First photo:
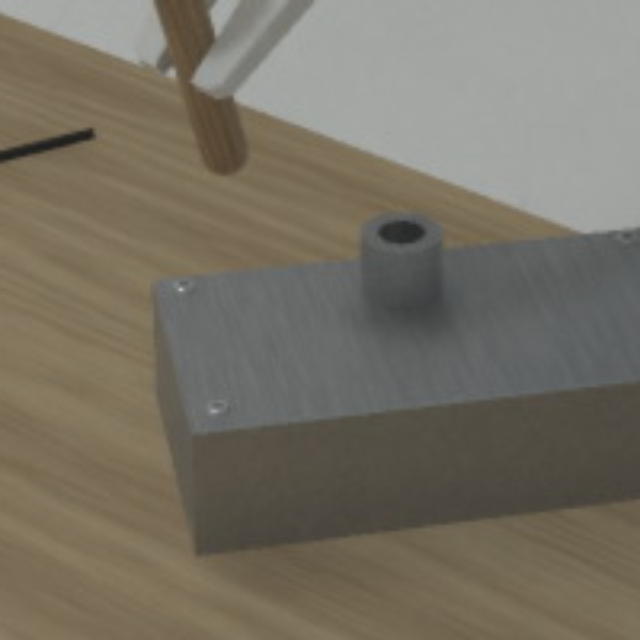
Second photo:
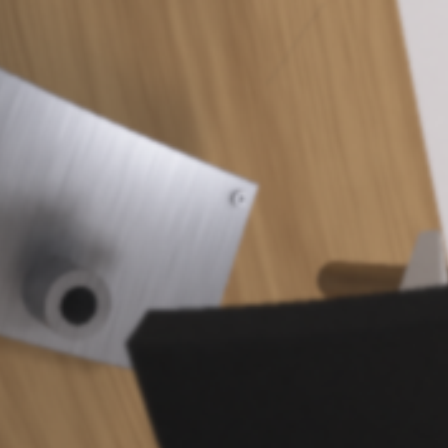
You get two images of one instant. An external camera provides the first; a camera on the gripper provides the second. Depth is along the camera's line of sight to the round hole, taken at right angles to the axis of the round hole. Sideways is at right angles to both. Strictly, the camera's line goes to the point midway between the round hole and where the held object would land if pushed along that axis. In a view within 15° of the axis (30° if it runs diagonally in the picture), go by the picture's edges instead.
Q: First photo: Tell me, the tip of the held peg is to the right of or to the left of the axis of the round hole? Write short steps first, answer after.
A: Leading end at (229, 169), round hole at (401, 232)
Gap along the axis ≈ 29.3 mm
Pushed straight in, it lands at (233, 312)
Its miss has a component of 169.0 px to the left
Scale that way ≈ 5.41 px/mm
Offset = 169.0 / 5.41 = 31.2 mm
So: Left

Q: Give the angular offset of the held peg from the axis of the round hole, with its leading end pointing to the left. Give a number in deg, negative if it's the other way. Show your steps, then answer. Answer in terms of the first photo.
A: Leading end at (229, 169)
30 mm back along its center line: (191, 39)
If it were straight, that would be at (226, 16)
The difference has a component of 34.2 px to the left
At about 5.81 px/mm, that's 34.2 / 5.81 = 5.9 mm
Its back end leans asin(5.9 / 30) = 11° that way, so its leading end points to the right
So: -11

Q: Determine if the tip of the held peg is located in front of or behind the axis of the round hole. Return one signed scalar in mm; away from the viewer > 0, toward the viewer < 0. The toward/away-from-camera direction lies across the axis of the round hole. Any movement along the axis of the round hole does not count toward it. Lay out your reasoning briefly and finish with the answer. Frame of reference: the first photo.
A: The first photo: leading end at (229, 169), round hole at (401, 232)
The second photo: leading end at (319, 278), round hole at (78, 305)
Let g be the gap along the axis, d the offset away from the first photo's camera, and s the offset to the right in the first photo
s ≈ -31.3 mm
In the first photo it looks 11.4 mm out along the axis: 0.87 g + 0.49 d + 0.01 s = 11.4
In the second photo it looks -30.2 mm across the axis (down is positive): 1.0 d + 0.06 s = -30.2
Solving: g = 29.4 mm, d = -28.3 mm
So: -28.3

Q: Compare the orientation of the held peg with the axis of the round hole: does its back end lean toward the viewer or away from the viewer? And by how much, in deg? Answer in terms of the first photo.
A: Toward, 13°
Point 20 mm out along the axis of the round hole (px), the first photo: (401, 138)
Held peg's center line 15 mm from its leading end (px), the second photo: (382, 283)
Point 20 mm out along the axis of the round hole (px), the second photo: (126, 333)
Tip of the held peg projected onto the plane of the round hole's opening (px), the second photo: (236, 251)

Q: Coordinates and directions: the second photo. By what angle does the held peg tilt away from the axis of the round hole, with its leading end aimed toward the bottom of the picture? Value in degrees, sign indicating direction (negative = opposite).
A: 12

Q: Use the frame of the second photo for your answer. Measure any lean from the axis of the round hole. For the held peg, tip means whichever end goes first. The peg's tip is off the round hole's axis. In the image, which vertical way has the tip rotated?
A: Down
